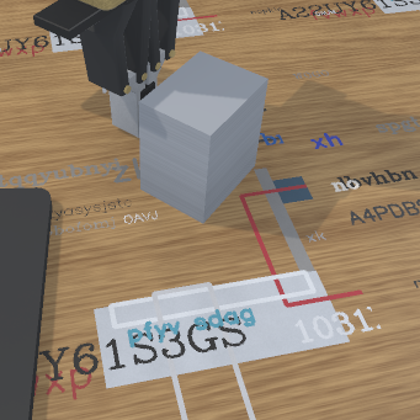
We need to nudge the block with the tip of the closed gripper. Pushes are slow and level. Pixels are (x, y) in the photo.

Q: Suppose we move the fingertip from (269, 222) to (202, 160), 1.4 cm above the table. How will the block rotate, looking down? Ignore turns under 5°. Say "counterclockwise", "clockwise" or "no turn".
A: no turn
